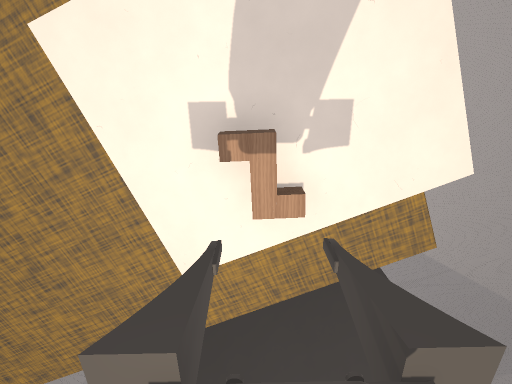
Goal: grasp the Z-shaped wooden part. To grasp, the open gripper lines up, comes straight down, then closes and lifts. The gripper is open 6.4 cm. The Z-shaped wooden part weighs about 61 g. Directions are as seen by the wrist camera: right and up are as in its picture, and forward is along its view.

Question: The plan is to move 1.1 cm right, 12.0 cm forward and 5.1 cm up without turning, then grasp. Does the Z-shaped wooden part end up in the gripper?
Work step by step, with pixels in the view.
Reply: Open fingertips: (246, 175) and (305, 174)
Their height above the table: 0.8 cm
Way in: clear.
The fingers overlap it by 1.7 cm from their tips.
Width at the pads: 2.6 cm
Once gripped, the pads press on it head-on.
Weight: about 61 g
Center of mass: (263, 175), 0.1 cm horizontally from the middle of where it's gripped
The pads can hold that.
Answer: Yes

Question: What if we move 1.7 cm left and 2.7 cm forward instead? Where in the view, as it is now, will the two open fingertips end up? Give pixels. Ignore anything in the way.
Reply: (203, 237) and (290, 235)

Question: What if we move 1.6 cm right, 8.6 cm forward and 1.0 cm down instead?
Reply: (250, 237) and (317, 236)

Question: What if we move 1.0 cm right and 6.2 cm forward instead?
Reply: (242, 230) and (315, 229)

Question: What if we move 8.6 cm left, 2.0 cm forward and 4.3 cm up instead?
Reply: (104, 179) and (194, 177)
